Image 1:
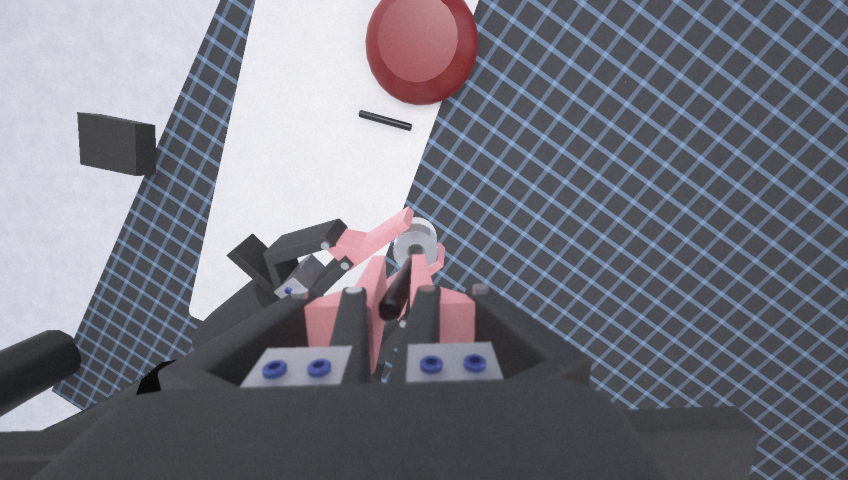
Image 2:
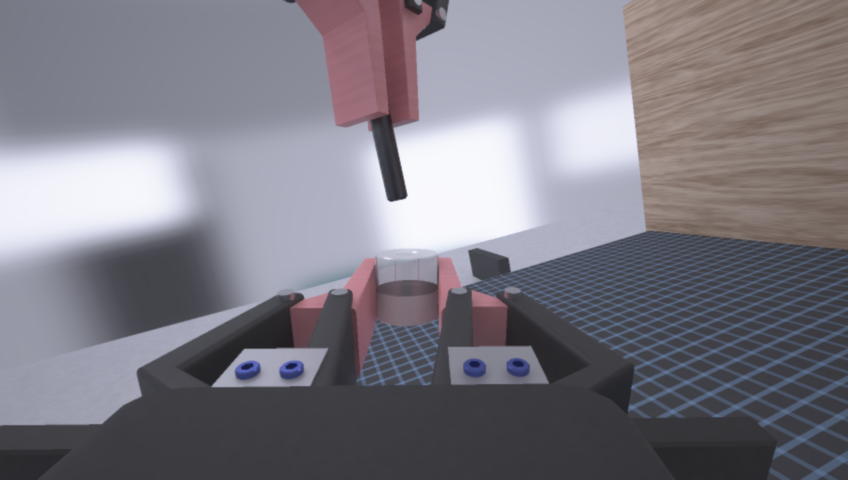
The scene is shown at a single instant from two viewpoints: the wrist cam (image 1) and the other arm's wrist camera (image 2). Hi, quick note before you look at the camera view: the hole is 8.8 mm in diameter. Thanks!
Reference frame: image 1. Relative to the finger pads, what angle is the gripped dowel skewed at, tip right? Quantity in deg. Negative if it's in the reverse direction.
8

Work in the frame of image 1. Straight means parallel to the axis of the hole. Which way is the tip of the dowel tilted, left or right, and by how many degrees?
Right, 8 degrees

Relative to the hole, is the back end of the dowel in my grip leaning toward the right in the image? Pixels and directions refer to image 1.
No

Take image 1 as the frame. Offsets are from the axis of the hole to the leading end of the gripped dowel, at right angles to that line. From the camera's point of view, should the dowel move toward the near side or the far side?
Toward the far side.

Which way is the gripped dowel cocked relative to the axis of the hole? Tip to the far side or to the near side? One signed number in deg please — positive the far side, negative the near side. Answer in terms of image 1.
8

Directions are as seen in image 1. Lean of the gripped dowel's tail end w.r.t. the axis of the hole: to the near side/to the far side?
Near side
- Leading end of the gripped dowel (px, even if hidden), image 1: (414, 261)
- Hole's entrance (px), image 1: (415, 252)
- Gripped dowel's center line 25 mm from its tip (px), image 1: (405, 278)
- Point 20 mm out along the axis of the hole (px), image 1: (415, 269)
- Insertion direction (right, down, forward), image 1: [-0.04, -0.36, 0.93]
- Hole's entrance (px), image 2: (407, 253)
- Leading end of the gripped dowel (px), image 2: (398, 200)
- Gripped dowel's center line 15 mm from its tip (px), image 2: (389, 160)
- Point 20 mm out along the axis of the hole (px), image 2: (406, 199)
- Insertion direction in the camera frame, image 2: [0.01, 0.99, 0.13]
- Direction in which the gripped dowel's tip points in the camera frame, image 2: [0.20, 0.97, 0.14]
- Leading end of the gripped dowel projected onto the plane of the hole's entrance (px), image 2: (399, 252)
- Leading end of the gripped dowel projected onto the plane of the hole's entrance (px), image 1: (415, 245)
